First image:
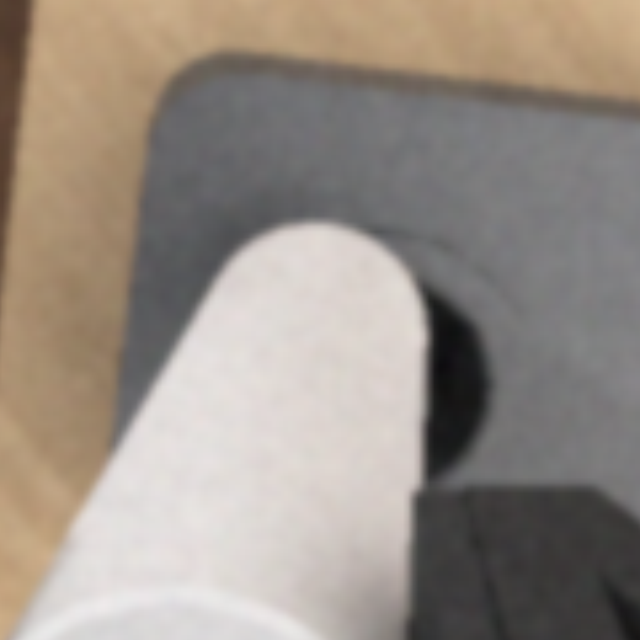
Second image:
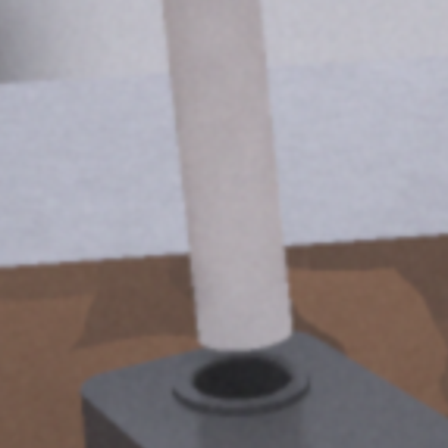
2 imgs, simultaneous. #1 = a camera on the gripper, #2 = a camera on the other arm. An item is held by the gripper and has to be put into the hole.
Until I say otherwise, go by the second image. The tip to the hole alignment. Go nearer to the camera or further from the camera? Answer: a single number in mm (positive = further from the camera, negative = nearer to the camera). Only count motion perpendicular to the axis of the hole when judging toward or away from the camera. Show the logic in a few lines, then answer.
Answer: Tip at (245, 335), hole at (240, 378)
Gap along the axis ≈ 4.6 mm
Pushed straight in, it lands at (246, 361)
Its miss has a component of 16.0 px further from the camera
Scale that way ≈ 2.59 px/mm
Offset = 16.0 / 2.59 = 6.2 mm
Answer: -6.2
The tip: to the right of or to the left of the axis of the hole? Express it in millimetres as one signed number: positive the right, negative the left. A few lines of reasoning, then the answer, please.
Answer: Tip at (245, 335), hole at (240, 378)
Gap along the axis ≈ 4.6 mm
Pushed straight in, it lands at (246, 361)
Its miss has a component of 6.6 px to the right
Scale that way ≈ 6.45 px/mm
Offset = 6.6 / 6.45 = 1.0 mm
Answer: 1.0
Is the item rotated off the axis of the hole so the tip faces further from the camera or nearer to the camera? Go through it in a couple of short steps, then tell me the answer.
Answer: If it were straight, the item would be seen about 68° from end-on
It's seen about 72° from end-on
Its back end leans 72 - 68 = 4° further from the camera, so its tip points nearer to the camera
Answer: Nearer
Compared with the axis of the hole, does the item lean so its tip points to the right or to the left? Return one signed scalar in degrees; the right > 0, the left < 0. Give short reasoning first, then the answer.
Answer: Tip at (245, 335)
30 mm back along its center line: (226, 147)
If it were straight, that would be at (237, 150)
The difference has a component of 11.0 px to the left
At about 6.66 px/mm, that's 11.0 / 6.66 = 1.7 mm
Its back end leans asin(1.7 / 30) = 3° that way, so its tip points to the right
Answer: 3
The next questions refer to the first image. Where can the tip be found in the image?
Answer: (314, 334)
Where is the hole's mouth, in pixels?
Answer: (376, 389)
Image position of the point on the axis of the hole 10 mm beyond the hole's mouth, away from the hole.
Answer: (388, 415)
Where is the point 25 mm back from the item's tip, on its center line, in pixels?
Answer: (294, 400)
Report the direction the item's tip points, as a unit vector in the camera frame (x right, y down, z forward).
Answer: [0.10, -0.18, 0.98]
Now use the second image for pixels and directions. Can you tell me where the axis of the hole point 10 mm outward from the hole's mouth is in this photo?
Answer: (238, 318)
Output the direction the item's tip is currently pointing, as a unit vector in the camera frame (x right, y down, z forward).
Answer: [0.10, 0.96, 0.27]
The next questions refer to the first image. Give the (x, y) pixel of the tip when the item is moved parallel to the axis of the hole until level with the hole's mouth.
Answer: (310, 324)
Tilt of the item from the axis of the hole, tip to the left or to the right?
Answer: Right
